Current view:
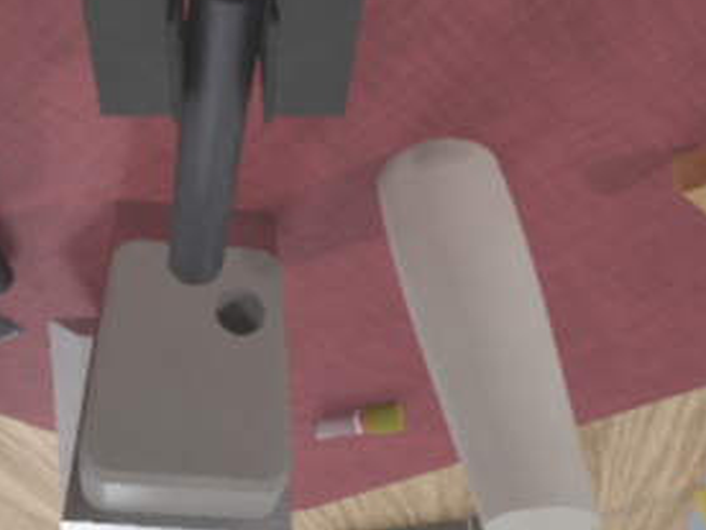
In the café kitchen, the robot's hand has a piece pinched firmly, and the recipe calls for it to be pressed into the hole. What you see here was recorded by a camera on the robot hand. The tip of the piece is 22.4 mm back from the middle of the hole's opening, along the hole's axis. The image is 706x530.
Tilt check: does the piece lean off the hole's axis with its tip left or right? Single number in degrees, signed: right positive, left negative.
1

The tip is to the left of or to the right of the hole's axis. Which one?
Left

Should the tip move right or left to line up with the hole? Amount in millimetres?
12.8 mm right

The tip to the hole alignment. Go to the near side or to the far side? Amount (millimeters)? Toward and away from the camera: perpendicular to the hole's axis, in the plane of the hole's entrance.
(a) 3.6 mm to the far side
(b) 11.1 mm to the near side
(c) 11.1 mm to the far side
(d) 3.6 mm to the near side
a

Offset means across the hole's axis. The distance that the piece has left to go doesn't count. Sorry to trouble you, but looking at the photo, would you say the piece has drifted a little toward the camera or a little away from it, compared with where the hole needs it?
toward
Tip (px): (195,261)
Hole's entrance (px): (240,311)
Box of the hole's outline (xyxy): [215, 288, 265, 335]
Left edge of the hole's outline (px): (215,305)
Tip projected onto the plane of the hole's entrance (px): (187,312)
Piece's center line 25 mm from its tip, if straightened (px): (206,190)
